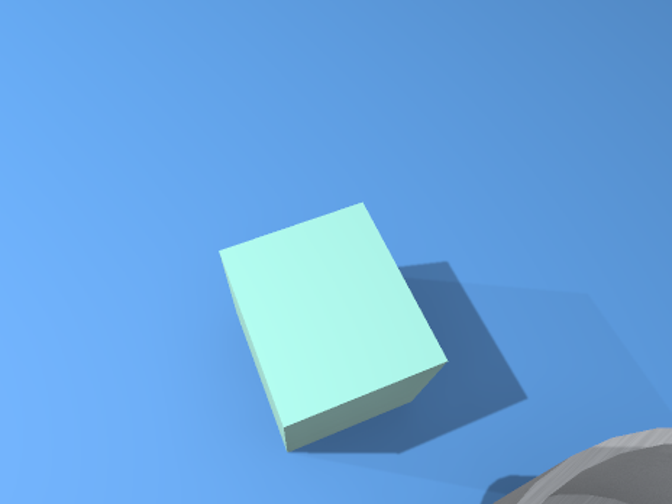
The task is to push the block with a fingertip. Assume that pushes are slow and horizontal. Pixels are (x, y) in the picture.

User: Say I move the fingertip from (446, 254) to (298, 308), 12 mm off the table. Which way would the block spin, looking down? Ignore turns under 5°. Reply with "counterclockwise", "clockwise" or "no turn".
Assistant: counterclockwise
